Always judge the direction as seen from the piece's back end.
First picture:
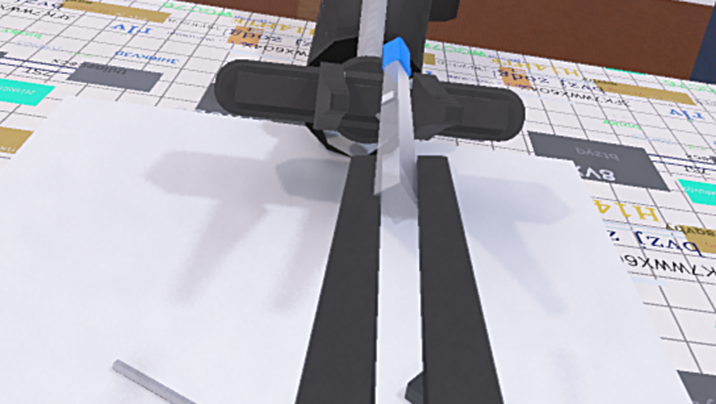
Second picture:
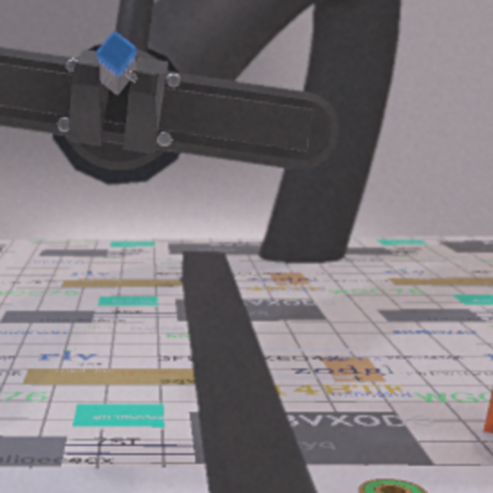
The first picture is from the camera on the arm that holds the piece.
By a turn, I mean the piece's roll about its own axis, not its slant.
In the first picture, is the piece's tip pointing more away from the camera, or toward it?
away

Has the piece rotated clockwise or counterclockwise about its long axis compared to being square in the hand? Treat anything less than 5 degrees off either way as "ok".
counterclockwise

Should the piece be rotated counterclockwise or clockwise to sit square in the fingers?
clockwise

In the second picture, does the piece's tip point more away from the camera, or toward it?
toward
